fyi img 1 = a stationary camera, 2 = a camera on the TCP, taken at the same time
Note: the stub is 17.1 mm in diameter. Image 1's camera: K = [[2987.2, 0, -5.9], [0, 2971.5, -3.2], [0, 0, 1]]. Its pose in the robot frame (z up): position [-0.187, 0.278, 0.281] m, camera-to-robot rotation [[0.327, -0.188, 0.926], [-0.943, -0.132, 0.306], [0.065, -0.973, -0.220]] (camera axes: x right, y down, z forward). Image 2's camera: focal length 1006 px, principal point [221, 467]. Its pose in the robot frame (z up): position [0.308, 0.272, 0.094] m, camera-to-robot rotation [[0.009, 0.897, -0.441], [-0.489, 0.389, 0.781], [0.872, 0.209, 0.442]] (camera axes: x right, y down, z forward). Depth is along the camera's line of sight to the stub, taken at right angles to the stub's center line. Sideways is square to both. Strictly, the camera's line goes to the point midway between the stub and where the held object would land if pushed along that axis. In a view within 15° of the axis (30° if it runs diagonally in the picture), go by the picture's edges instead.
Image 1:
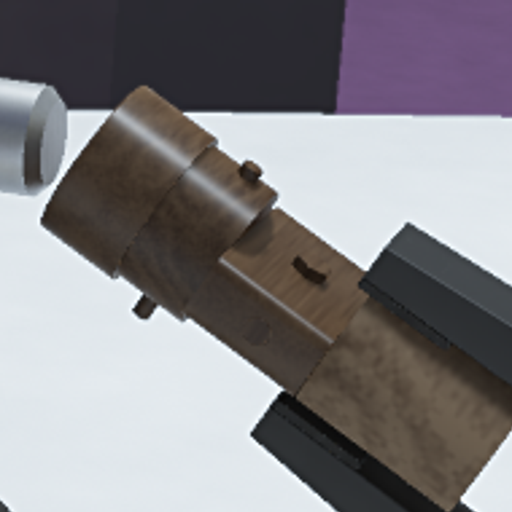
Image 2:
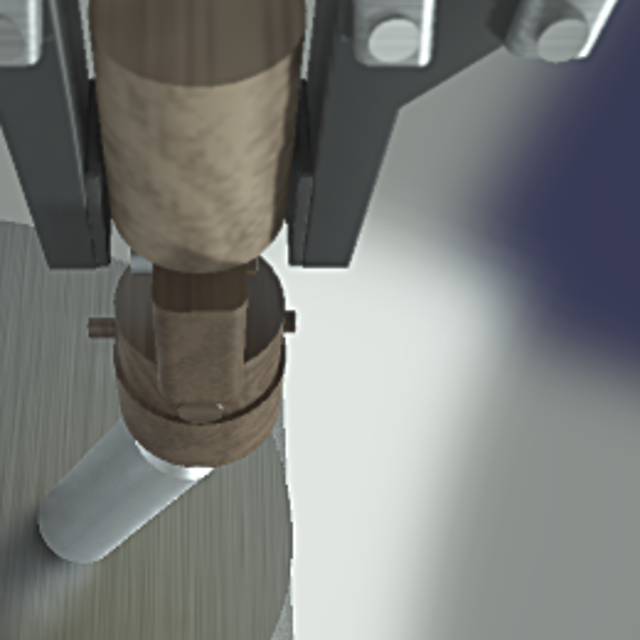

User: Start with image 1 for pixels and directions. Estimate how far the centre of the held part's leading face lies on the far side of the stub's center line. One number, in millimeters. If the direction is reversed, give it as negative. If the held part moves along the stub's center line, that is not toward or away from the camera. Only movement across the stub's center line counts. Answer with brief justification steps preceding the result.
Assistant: Image 1: leading end at [92, 155], stub at [54, 143]
Image 2: leading end at [200, 398], stub at [183, 427]
Let g be the gap along the axis, d the offset away from image 1's camera, and s the offset downward in image 1
s ≈ 0.9 mm
In image 1 it looks 5.9 mm out along the axis: 0.96 g + 0.28 d = 5.9
In image 2 it looks 5.3 mm out along the axis: 0.62 g - 0.72 d - 0.32 s = 5.3
Solving: g = 6.7 mm, d = -2.0 mm
=> -2.0
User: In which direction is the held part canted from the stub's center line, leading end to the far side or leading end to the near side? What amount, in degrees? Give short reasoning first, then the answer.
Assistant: If it were straight, the held part would be seen about 74° from end-on
It's seen about 82° from end-on
Its back end leans 82 - 74 = 8° to the far side, so its leading end points to the near side
=> 8° to the near side
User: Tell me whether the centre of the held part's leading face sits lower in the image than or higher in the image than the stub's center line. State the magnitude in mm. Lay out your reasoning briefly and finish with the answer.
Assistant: Leading end at [92, 155], stub at [54, 143]
Gap along the axis ≈ 6.7 mm
Pushed straight on, it lands at [49, 148]
Its miss has a component of 5.9 px toward the bottom of the picture
Scale that way ≈ 6.65 px/mm
Offset = 5.9 / 6.65 = 0.9 mm
=> 0.9 mm lower
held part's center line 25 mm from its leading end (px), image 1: [227, 255]
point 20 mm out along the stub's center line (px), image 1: [182, 163]
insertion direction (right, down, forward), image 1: [-0.94, -0.13, 0.31]
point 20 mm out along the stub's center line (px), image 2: [243, 371]
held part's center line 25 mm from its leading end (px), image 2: [199, 304]
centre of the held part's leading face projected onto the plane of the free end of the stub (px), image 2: [181, 415]
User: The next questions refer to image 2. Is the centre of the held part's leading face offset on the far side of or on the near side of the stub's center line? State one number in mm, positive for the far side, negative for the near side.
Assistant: +1.4
